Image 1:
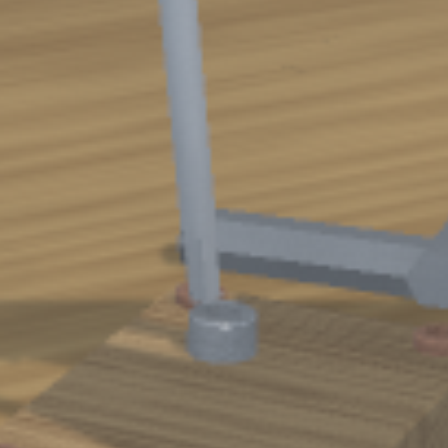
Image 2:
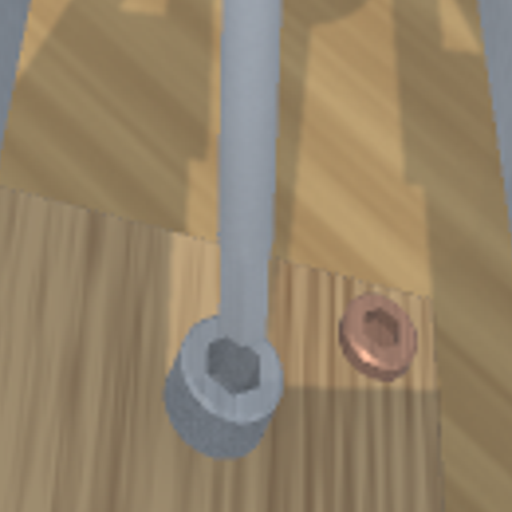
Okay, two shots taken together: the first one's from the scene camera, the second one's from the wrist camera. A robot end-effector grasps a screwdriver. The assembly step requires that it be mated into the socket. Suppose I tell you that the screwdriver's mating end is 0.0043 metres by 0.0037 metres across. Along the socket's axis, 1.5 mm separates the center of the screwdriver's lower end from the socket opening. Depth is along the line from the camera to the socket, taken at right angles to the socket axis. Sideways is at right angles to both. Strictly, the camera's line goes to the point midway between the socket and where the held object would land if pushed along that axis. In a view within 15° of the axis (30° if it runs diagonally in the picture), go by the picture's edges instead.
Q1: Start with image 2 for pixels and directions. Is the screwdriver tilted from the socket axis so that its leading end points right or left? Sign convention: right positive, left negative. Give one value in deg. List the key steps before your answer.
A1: Leading end at [242, 323]
30 mm back along its center line: [250, 53]
If it were straight, that would be at [357, 72]
The difference has a component of 105.4 px left
At about 14.25 px/mm, that's 105.4 / 14.25 = 7.4 mm
Its top leans asin(7.4 / 30) = 14° that way, so its leading end points right
Final answer: 14
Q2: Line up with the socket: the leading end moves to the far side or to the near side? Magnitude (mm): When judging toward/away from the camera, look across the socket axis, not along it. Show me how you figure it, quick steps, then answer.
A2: Image 2: leading end at [242, 323], socket at [233, 364]
Image 1: leading end at [205, 296], socket at [223, 311]
Let g be the gap along the axis, d the offset away from image 2's camera, and s the offset to the right in image 2
s ≈ -0.7 mm
In image 2 it looks 2.9 mm out along the axis: 0.6 g + 0.8 d = 2.9
In image 1 it looks 1.8 mm out along the axis: 0.93 g + 0.26 d + 0.27 s = 1.8
Solving: g = 1.4 mm, d = 2.6 mm
Final answer: Near side, 2.6 mm
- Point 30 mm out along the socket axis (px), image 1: [232, 77]
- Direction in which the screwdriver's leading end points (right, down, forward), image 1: [0.12, 0.77, 0.63]
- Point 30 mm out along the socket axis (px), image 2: [348, 115]
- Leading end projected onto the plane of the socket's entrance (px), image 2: [237, 334]
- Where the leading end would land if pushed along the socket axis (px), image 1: [204, 307]
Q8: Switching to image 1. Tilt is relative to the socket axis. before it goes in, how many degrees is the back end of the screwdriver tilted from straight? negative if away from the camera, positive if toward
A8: +14°
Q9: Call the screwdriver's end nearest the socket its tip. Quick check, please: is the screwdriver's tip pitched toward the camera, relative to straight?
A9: No
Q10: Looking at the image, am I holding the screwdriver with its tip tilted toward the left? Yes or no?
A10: No
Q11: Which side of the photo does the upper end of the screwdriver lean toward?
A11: The left.
